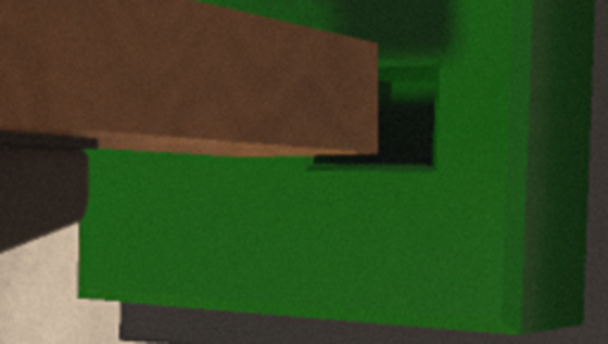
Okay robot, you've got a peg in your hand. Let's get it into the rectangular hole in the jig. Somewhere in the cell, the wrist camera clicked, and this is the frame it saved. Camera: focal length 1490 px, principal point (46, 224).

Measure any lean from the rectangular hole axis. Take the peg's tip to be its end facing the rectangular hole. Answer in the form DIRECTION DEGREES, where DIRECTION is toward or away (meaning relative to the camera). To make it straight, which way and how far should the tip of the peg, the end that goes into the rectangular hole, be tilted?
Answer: toward 3
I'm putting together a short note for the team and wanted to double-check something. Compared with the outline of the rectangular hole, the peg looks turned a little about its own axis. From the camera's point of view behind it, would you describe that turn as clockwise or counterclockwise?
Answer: Counterclockwise
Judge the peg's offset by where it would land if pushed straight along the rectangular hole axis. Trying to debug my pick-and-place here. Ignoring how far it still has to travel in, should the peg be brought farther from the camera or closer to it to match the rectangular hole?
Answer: Farther
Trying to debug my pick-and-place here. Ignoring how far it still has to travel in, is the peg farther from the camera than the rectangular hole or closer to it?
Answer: Closer
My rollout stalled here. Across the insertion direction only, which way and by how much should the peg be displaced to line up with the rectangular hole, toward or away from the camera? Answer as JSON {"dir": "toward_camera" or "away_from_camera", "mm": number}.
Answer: {"dir": "away_from_camera", "mm": 4}
